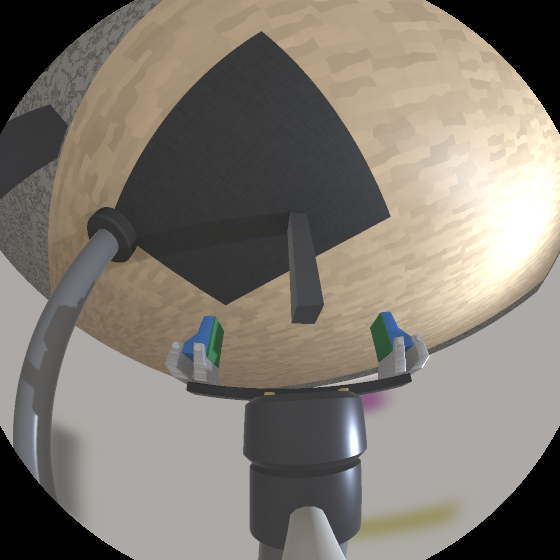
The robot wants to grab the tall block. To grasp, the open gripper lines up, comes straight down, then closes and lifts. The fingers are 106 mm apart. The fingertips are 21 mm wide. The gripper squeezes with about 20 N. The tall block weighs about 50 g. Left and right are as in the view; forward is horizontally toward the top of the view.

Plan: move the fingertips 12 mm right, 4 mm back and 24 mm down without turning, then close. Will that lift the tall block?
Yes.

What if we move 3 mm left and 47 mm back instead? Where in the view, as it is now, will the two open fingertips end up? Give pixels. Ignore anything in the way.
(230, 349) and (350, 347)

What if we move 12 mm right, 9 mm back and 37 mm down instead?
(245, 289) and (371, 287)
